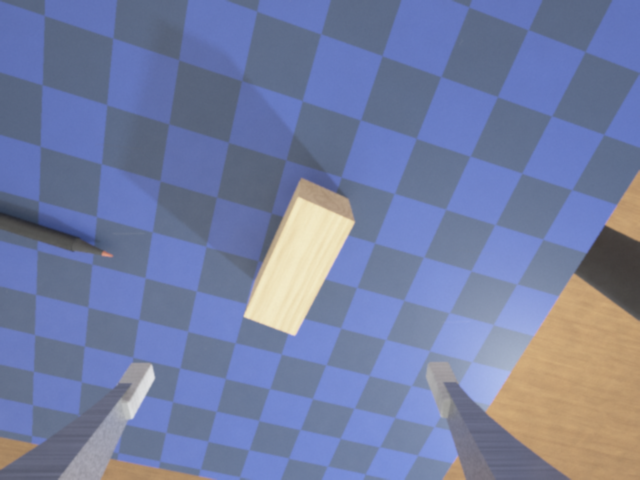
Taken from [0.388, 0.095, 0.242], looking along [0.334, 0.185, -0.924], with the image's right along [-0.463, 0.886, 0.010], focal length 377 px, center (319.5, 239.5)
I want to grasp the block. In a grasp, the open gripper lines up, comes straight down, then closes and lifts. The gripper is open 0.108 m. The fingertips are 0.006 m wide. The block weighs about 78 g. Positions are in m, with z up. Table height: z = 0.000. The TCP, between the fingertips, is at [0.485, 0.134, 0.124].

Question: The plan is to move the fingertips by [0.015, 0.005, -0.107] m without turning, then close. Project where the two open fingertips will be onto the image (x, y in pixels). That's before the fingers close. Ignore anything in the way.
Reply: [217, 276] and [377, 276]

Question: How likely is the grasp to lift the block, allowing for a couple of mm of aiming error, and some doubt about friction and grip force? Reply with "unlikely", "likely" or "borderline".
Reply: likely
